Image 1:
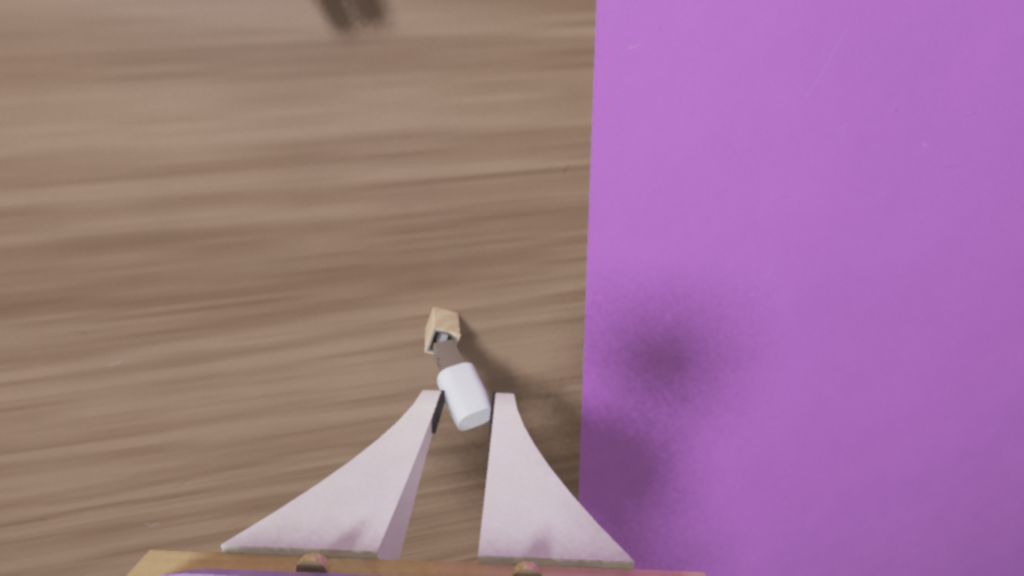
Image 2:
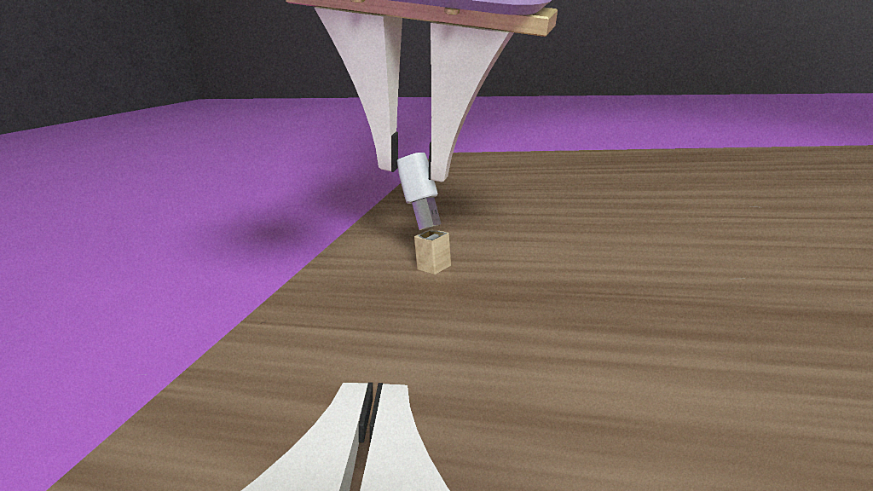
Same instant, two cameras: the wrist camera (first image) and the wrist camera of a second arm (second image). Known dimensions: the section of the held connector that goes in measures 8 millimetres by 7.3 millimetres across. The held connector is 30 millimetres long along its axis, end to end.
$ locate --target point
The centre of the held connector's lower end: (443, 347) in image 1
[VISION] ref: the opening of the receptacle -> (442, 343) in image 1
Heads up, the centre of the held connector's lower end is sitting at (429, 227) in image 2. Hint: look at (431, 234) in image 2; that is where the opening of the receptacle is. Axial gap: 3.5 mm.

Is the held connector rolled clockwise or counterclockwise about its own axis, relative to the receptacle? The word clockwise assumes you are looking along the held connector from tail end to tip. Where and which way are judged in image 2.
Counterclockwise
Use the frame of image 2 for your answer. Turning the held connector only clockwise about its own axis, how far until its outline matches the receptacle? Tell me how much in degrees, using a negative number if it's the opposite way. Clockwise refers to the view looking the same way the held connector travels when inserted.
19
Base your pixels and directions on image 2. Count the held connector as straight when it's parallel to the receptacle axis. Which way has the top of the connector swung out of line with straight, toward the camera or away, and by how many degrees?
Away from the camera, 22°
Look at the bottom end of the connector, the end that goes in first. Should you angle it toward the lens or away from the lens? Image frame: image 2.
away
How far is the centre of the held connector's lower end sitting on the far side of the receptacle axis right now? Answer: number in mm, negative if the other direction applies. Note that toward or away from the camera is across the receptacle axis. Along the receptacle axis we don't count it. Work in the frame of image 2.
-0.5
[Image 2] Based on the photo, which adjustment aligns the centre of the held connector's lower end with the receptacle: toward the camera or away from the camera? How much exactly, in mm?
0.5 mm away
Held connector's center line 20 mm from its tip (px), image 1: (463, 392)
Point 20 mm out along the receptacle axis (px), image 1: (443, 378)
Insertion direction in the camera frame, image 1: [-0.16, -0.47, 0.87]
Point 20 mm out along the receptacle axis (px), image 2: (427, 188)
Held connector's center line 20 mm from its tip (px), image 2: (417, 180)
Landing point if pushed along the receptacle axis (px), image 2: (430, 235)
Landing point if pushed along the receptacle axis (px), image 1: (443, 341)
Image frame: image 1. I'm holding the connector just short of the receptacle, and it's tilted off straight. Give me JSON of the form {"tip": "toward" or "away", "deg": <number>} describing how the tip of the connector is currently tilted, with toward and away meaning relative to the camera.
{"tip": "toward", "deg": 17}
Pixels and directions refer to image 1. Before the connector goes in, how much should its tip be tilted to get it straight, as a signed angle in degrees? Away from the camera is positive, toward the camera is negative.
+17°
